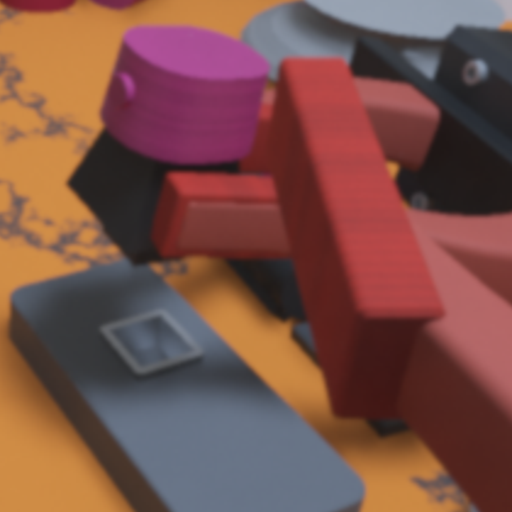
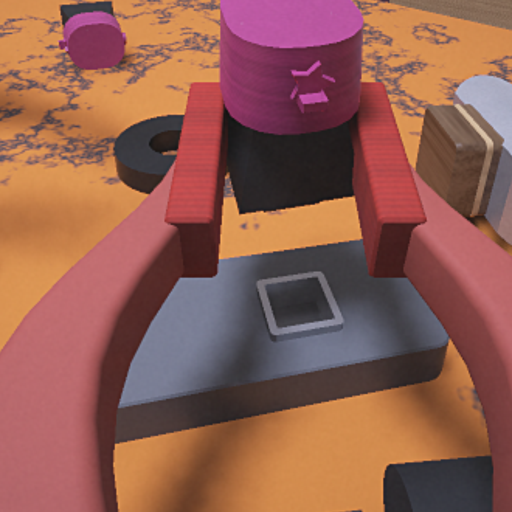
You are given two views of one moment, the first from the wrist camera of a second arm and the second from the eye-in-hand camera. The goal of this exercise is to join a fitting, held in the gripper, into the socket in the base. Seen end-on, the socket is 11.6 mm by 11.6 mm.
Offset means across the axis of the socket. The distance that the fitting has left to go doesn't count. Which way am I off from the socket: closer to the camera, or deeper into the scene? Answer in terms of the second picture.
Deeper into the scene.
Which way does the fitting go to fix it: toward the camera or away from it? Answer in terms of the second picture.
Toward the camera, 4.8 mm.
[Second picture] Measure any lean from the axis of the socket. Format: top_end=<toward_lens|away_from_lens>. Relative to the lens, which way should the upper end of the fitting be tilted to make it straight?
top_end=away_from_lens
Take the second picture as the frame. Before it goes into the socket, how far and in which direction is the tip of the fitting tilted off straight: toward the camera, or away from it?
8° away from the camera
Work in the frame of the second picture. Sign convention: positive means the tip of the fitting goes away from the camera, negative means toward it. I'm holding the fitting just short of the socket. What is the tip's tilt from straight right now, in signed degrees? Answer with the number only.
8
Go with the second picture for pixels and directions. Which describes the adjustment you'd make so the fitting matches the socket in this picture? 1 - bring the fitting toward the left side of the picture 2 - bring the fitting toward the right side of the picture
2
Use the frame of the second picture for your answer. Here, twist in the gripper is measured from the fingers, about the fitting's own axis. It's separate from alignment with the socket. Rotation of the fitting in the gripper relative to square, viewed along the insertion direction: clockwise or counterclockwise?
Counterclockwise
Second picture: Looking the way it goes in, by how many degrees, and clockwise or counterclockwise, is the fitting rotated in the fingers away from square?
It's rotated 12° counterclockwise away from square.
